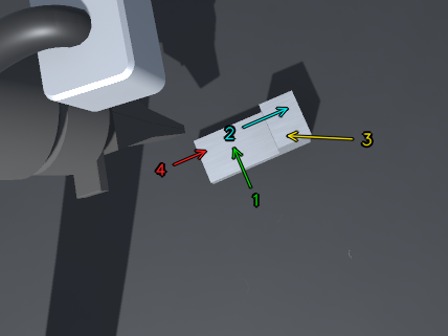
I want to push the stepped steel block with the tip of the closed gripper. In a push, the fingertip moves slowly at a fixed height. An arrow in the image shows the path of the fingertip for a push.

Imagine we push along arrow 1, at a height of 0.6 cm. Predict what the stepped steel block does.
It slides, and turns clockwise by about 30° (seen from above).
